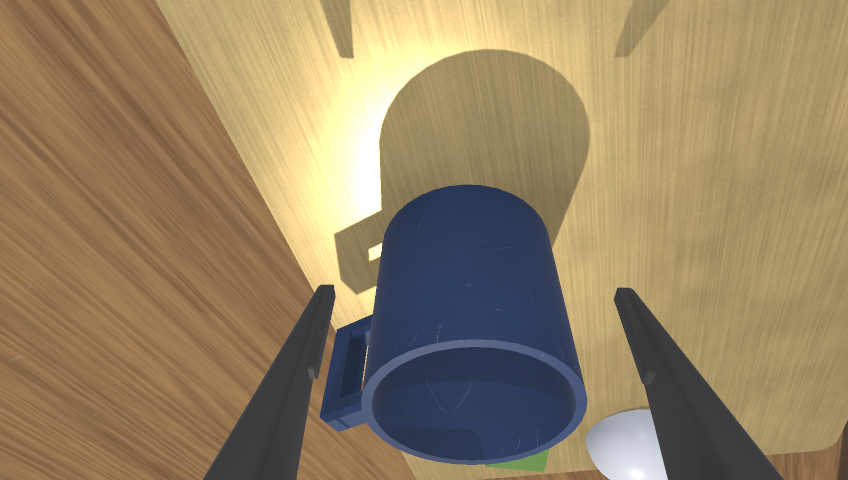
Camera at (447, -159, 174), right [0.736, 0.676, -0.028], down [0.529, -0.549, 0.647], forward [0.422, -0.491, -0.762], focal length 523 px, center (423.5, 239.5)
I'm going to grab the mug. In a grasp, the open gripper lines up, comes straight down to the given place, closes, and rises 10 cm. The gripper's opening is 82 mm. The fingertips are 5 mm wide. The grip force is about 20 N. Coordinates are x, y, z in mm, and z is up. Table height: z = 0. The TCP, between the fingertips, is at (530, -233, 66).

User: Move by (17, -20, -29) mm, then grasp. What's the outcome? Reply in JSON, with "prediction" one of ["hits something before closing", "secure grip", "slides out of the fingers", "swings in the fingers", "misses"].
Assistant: {"prediction": "secure grip"}

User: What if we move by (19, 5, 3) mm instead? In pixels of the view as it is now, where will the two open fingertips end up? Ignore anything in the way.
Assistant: (395, 319) and (670, 322)

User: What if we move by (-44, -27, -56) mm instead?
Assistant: (217, 159) and (441, 160)

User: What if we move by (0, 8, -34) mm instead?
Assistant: (364, 205) and (608, 206)

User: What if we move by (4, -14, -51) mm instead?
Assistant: (343, 217) and (556, 218)
